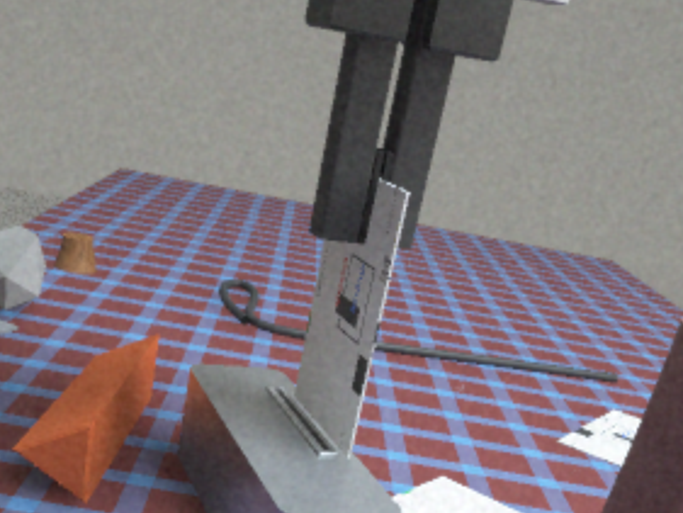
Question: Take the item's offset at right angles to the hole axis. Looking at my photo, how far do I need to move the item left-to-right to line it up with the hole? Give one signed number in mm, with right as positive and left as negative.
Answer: -7 mm

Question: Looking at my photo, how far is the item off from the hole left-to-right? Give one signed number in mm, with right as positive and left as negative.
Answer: +7 mm
